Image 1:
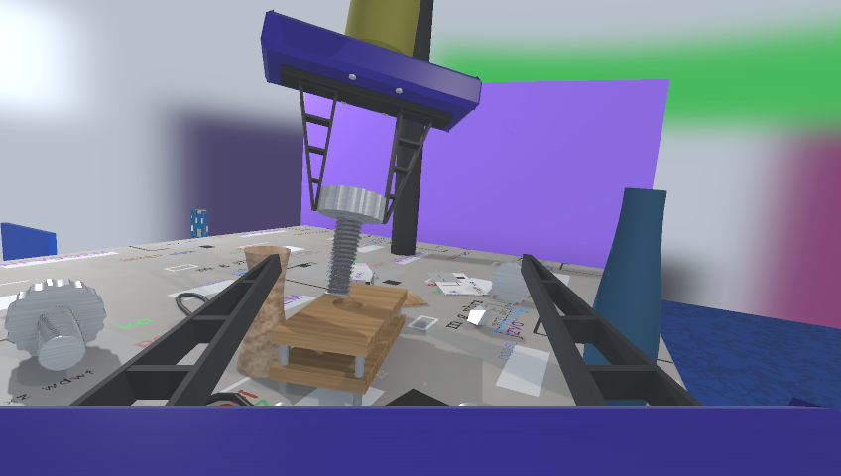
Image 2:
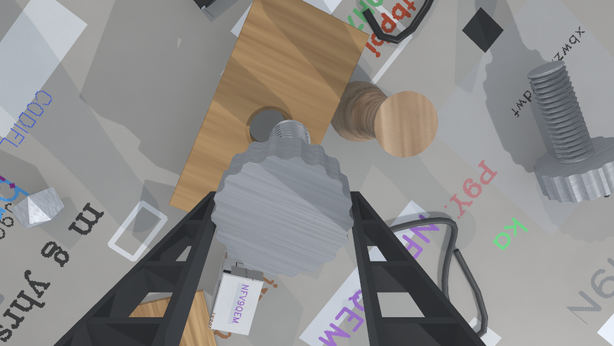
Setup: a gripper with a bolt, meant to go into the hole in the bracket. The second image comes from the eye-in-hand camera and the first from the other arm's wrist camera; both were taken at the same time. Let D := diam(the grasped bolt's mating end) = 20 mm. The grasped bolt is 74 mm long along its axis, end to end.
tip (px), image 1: (337, 295)
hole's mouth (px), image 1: (350, 303)
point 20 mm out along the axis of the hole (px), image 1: (351, 275)
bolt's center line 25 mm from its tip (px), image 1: (342, 260)
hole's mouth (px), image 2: (270, 131)
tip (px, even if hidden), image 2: (290, 138)
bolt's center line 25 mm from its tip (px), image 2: (288, 159)
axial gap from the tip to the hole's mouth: 0.0048 m
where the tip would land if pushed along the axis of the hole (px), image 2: (289, 137)
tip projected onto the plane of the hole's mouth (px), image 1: (336, 302)
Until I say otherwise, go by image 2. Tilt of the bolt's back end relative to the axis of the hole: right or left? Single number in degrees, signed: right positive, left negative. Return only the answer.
-8
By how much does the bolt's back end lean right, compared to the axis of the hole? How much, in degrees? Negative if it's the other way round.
-8
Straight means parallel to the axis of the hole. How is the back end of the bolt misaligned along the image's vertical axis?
Tilted down
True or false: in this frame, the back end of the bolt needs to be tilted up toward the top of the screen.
True
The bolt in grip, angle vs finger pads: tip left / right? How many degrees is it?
0 deg
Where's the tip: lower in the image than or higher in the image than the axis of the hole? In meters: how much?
lower, 0.0031 m
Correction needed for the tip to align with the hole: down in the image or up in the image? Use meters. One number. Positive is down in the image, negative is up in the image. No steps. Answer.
-0.0031
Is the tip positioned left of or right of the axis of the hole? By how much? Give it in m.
right, 0.0091 m
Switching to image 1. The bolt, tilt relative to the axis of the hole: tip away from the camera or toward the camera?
toward
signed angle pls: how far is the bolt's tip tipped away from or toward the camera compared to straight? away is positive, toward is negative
-15°
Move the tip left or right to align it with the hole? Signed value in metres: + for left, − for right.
-0.0093
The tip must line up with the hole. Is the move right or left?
right
